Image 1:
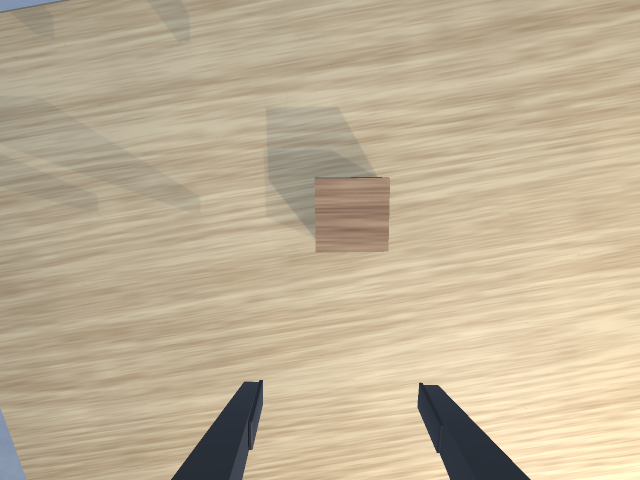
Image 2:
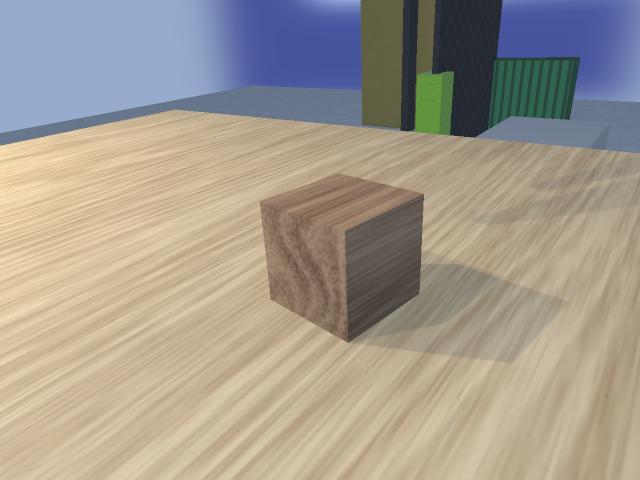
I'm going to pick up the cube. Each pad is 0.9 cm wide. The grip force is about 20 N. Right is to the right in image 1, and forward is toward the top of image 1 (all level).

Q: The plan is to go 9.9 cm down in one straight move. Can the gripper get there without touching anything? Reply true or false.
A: true
